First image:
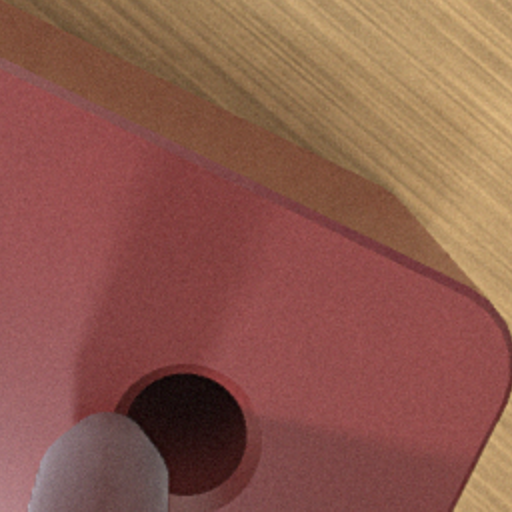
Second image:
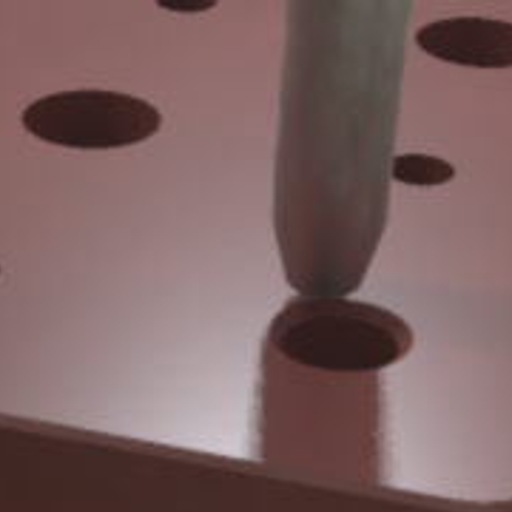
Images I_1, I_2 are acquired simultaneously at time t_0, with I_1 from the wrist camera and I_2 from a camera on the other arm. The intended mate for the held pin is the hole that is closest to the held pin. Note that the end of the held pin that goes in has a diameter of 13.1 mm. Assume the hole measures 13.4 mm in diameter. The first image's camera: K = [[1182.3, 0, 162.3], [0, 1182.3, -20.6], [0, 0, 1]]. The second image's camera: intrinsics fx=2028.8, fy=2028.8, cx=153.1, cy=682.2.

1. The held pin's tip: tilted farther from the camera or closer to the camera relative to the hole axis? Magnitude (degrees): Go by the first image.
0.0 degrees
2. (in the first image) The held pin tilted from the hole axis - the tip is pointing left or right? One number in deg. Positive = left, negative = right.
0.0
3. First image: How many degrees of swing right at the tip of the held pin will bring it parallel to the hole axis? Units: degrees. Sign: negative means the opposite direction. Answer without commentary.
0.0
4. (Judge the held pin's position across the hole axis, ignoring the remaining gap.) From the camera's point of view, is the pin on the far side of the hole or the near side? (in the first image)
The far side
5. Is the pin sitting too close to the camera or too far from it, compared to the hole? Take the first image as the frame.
Too far
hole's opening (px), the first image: (185, 440)
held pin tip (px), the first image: (107, 453)
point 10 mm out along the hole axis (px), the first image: (185, 483)
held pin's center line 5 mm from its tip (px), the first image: (104, 475)
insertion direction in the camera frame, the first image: [0.01, -0.03, 1.00]
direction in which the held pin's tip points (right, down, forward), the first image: [0.01, -0.03, 1.00]
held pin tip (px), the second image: (323, 279)
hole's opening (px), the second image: (341, 334)
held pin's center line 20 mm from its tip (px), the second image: (338, 114)
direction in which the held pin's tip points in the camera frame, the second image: [-0.03, 0.77, 0.64]
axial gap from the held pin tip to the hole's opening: 2.5 mm
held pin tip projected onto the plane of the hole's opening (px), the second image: (321, 298)
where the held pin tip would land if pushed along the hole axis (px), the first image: (108, 443)
